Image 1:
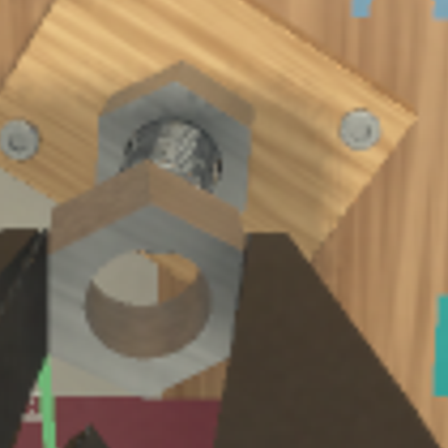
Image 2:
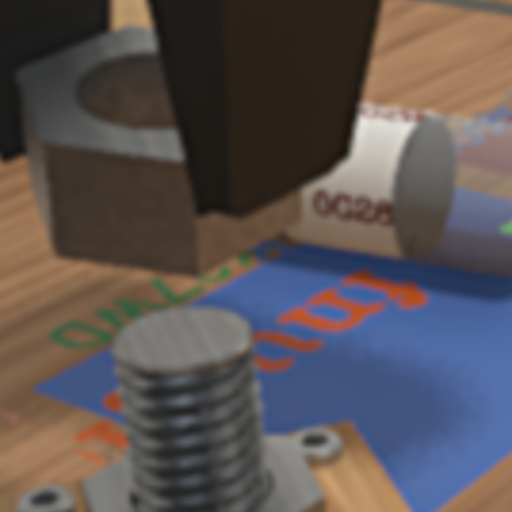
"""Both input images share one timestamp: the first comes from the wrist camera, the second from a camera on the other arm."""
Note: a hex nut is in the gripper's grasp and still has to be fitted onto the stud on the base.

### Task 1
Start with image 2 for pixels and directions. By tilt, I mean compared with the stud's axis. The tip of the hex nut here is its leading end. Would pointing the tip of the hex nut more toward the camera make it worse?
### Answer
No
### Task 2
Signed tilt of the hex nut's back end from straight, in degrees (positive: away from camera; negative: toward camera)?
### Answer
-10°
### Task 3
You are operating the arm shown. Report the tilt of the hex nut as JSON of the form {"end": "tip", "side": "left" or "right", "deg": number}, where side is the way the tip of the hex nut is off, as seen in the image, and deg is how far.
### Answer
{"end": "tip", "side": "left", "deg": 3}
